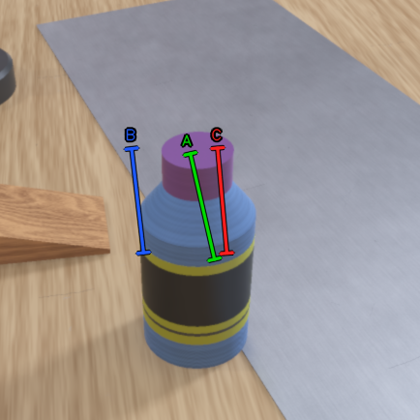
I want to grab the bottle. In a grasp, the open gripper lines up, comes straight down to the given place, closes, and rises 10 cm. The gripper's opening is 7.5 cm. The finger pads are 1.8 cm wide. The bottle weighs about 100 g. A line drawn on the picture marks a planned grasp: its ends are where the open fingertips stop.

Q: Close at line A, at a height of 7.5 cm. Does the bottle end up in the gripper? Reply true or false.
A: true
